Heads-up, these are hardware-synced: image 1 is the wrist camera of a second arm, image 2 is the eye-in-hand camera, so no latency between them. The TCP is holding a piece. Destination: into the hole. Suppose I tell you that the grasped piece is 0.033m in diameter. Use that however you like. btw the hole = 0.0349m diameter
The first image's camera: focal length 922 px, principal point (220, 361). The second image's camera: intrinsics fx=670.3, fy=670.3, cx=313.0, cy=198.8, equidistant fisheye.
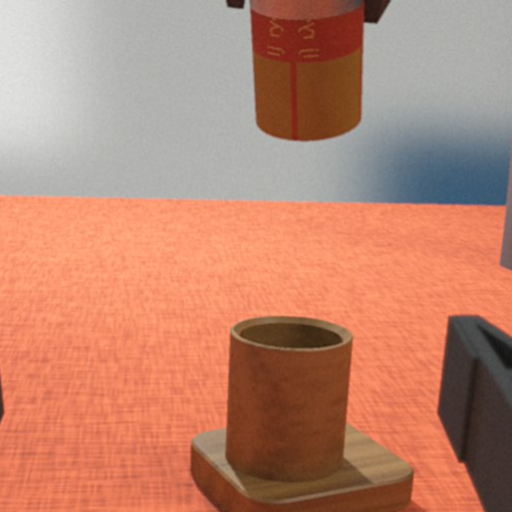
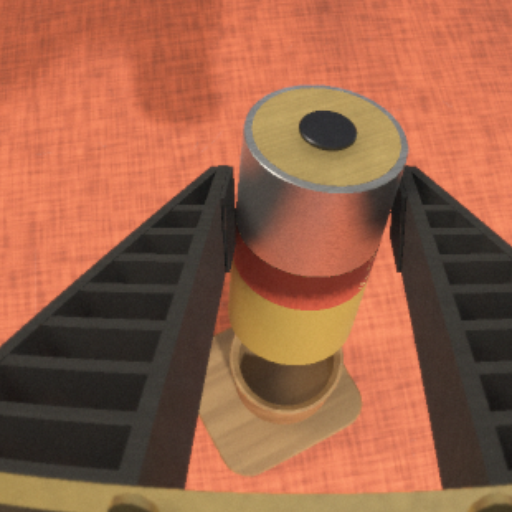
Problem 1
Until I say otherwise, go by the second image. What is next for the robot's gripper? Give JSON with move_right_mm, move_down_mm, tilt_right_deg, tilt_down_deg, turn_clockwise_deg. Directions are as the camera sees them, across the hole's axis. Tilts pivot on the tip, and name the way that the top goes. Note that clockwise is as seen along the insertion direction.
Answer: {"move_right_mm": 1.3, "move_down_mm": -0.7, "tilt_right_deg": -4, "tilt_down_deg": 21, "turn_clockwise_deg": 0}
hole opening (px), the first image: (291, 331)
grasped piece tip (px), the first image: (308, 119)
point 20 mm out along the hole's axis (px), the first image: (294, 273)
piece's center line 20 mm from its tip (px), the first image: (307, 56)
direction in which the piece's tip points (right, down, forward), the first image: [0.07, 0.78, 0.62]
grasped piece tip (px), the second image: (290, 312)
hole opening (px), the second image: (286, 357)
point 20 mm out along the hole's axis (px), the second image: (288, 346)
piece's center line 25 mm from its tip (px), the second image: (303, 250)
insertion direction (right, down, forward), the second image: [-0.07, 0.41, 0.91]
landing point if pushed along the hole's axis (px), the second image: (283, 359)
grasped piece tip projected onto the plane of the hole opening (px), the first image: (295, 331)
